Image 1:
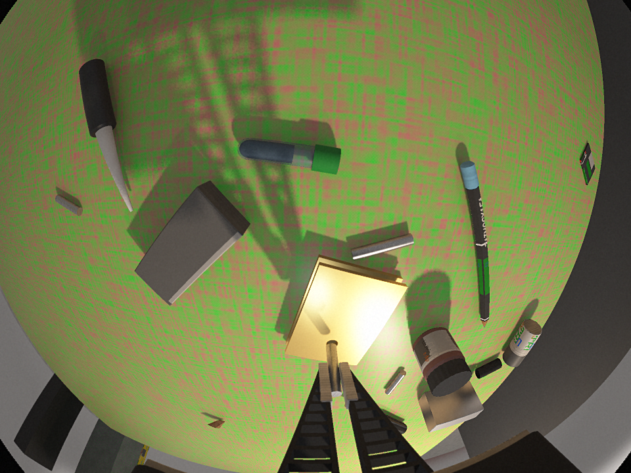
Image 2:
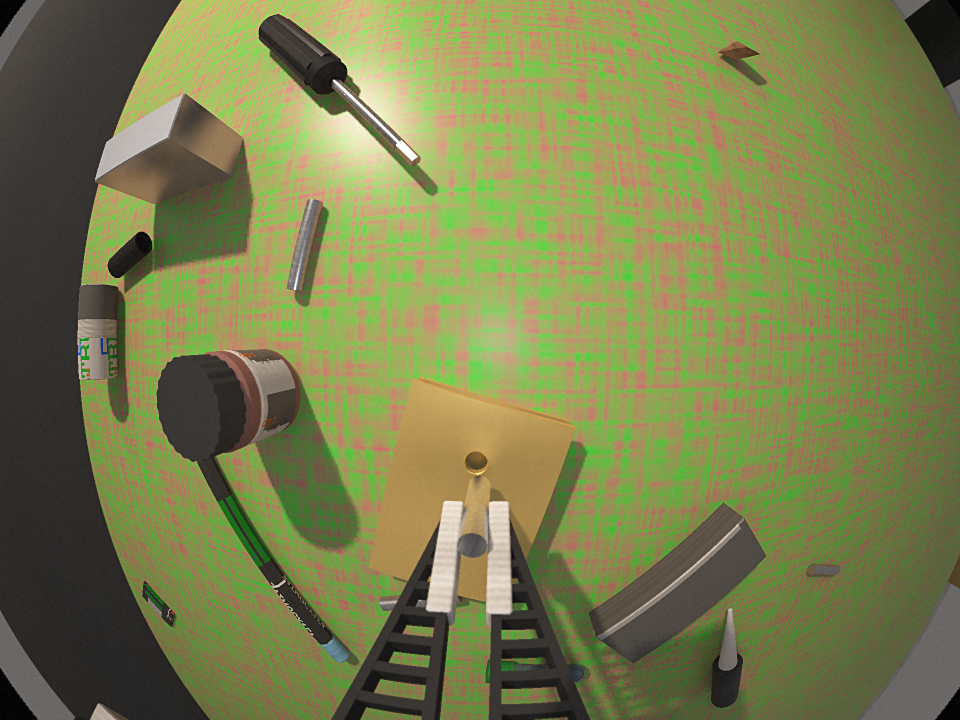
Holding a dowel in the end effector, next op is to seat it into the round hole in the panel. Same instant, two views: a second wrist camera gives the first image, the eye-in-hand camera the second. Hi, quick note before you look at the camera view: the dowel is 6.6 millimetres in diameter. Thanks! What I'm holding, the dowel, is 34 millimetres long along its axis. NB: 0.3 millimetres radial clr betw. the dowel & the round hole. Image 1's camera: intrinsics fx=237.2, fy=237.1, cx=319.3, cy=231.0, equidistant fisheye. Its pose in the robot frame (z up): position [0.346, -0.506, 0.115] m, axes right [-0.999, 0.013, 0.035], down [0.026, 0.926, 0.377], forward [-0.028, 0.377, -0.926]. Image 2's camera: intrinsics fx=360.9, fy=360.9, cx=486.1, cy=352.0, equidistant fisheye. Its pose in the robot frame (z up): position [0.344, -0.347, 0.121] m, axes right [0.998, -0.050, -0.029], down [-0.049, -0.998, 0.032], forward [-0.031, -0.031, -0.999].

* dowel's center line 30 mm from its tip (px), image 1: [335, 387]
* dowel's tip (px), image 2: [479, 485]
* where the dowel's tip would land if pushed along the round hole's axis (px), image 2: [480, 477]
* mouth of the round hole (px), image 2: [475, 462]
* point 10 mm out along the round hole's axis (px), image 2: [473, 474]
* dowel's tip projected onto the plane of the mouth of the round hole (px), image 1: [330, 338]

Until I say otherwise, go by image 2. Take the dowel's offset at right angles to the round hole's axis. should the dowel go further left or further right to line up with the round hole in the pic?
further left

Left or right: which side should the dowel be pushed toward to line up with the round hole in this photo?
left
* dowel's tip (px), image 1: [331, 346]
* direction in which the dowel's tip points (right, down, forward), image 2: [0.03, -0.03, 1.00]
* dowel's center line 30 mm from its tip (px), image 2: [473, 535]
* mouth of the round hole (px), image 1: [332, 343]
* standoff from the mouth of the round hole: 6.6 mm

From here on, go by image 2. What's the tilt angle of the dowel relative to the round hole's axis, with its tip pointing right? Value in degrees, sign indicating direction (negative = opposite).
0

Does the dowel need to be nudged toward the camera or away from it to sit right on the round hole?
Toward it

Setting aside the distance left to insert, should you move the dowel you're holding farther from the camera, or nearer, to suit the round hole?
Nearer
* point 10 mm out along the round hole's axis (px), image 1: [333, 355]

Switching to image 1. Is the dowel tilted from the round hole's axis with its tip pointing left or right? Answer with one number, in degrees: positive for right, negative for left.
0
